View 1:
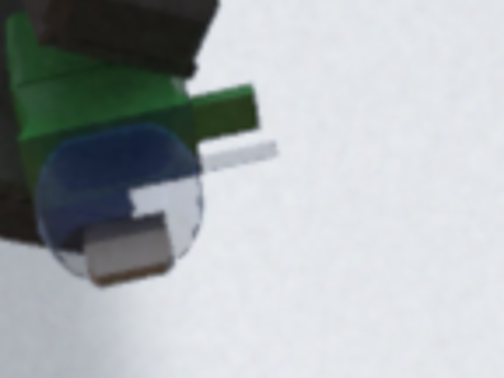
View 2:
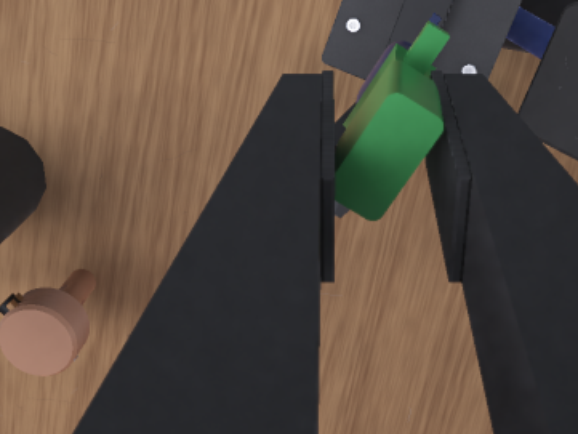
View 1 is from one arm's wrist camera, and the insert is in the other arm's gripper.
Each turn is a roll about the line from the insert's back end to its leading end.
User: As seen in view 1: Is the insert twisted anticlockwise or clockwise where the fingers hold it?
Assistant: anticlockwise

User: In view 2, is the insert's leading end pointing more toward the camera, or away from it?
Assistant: away

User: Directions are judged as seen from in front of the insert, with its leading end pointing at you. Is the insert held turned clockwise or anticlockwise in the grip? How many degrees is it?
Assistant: anticlockwise, 32 degrees

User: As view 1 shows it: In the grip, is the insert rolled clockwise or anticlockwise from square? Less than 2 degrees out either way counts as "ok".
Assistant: anticlockwise
